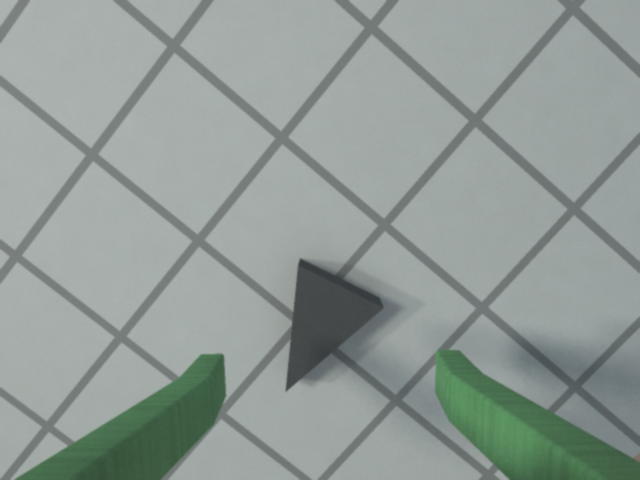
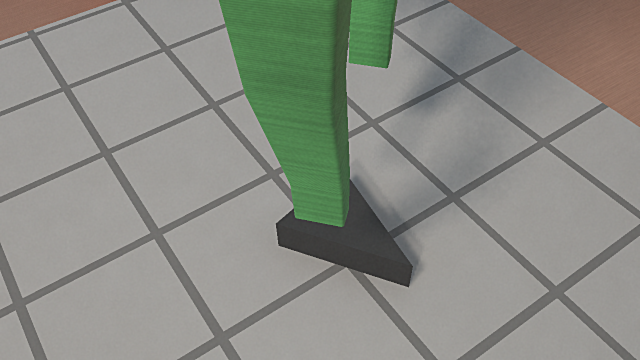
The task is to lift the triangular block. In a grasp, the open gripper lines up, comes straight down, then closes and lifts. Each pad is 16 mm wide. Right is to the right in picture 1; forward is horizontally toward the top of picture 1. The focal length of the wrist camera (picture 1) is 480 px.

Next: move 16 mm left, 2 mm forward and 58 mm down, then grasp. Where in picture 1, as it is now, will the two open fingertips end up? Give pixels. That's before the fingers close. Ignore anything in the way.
(215, 315) and (369, 312)

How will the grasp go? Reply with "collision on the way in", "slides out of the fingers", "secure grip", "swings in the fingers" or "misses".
collision on the way in
